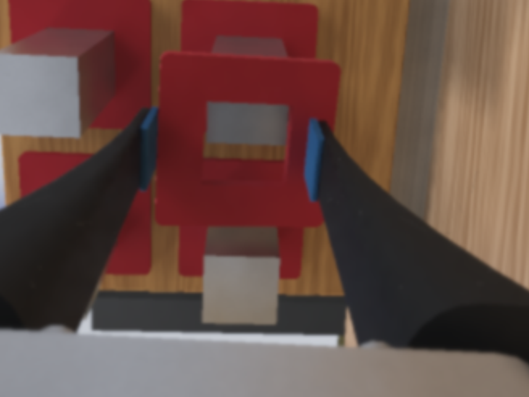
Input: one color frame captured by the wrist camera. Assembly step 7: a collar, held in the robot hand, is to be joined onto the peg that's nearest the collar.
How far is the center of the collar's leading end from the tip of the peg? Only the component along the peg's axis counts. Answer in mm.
Unclear when looking along the axis: roughly 0 to 14 mm. A side view would help.

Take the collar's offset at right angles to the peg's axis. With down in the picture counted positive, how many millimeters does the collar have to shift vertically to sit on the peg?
-8.4 mm

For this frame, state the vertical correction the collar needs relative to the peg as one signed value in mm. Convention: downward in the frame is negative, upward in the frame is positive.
+8.4 mm
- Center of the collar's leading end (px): (245, 140)

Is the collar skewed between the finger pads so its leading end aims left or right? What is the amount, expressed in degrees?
Left, 7 deg
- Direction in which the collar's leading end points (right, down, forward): [-0.17, -0.30, 0.94]
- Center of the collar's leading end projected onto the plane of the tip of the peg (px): (245, 134)
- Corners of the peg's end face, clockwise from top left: (208, 63), (290, 66), (286, 145), (206, 142)

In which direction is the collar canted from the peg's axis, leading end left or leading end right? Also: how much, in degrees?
Left, 7 deg
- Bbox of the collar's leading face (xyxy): [154, 50, 338, 221]
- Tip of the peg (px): (248, 105)

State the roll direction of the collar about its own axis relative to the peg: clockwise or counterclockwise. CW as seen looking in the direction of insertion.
Clockwise

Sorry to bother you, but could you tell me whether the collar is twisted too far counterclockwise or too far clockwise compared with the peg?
Clockwise
